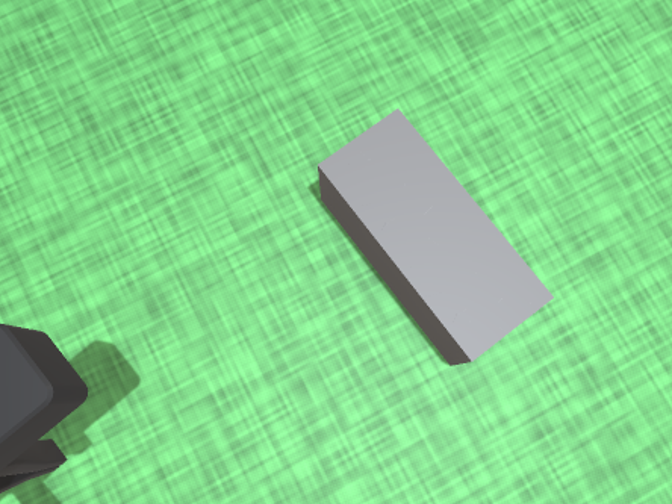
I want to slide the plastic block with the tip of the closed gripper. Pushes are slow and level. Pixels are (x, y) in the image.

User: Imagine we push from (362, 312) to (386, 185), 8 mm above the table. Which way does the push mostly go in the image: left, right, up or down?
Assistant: up

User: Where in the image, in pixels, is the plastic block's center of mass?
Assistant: (425, 243)

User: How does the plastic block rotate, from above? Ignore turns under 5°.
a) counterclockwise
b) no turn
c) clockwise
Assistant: c
